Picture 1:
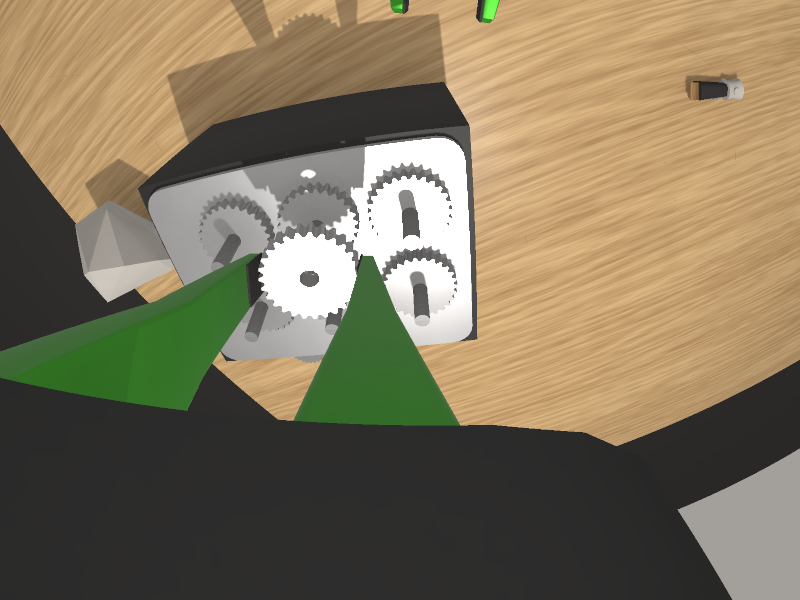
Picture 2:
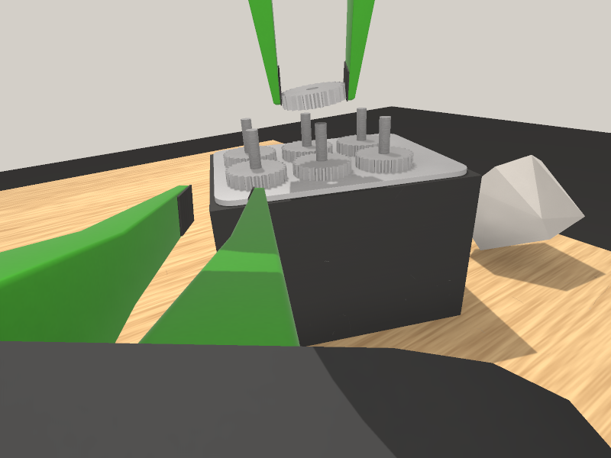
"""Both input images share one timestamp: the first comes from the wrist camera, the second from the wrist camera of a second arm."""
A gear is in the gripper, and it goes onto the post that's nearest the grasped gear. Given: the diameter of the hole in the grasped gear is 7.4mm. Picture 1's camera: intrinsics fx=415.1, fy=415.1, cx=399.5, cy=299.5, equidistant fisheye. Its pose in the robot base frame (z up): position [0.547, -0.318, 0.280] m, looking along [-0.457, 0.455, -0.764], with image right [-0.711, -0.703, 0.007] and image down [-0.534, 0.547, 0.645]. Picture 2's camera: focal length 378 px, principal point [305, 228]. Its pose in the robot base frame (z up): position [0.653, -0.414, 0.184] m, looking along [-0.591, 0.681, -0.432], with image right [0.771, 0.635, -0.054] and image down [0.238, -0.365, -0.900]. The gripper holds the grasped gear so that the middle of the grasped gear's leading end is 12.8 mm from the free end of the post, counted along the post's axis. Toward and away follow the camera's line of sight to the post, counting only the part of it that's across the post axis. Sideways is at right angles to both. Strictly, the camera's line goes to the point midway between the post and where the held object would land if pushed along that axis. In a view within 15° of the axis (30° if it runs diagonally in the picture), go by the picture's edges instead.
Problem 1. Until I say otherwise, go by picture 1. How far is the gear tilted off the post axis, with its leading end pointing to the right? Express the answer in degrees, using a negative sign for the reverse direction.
-5

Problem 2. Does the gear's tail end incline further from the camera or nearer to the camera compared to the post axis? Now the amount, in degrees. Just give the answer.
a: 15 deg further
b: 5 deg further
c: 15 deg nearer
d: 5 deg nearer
d

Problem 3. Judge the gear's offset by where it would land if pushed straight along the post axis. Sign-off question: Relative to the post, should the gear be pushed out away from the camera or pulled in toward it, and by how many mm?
Out away from the camera, 4.4 mm
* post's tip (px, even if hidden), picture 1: [308, 255]
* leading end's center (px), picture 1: [310, 267]
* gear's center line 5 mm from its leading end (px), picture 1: [309, 274]
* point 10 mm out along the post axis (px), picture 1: [303, 269]
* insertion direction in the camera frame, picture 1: [-0.01, -0.64, 0.76]
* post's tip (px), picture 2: [320, 123]
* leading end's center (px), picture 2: [314, 102]
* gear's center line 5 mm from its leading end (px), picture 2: [313, 93]
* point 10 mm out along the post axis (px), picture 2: [319, 106]
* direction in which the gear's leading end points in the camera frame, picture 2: [0.16, 0.86, 0.48]
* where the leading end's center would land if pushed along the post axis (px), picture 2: [315, 124]
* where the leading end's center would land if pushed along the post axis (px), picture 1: [315, 248]

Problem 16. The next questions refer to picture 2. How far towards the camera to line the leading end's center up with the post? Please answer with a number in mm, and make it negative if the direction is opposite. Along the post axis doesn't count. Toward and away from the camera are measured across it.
-3.7

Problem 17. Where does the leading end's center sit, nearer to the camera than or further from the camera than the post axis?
nearer
